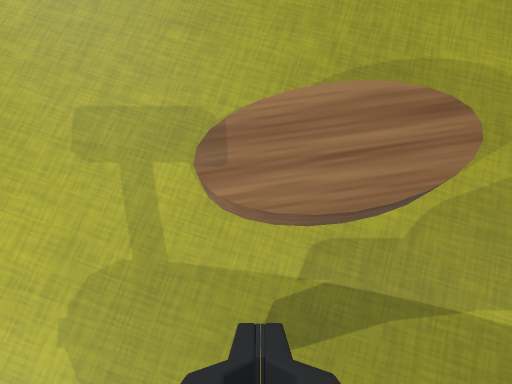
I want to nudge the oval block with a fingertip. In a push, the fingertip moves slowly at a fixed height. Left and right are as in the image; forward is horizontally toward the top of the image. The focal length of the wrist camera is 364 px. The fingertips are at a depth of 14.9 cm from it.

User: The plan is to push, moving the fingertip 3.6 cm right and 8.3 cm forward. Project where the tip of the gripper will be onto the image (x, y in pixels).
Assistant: (336, 152)

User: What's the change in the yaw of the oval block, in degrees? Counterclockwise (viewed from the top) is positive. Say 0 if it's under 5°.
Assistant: 0

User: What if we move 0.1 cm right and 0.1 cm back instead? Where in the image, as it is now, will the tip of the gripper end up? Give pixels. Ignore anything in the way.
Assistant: (263, 343)

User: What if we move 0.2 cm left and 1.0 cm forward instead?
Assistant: (255, 314)

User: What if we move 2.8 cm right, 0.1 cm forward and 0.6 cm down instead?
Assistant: (324, 336)

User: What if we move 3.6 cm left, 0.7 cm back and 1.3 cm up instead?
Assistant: (162, 366)

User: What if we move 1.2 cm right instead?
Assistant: (290, 341)
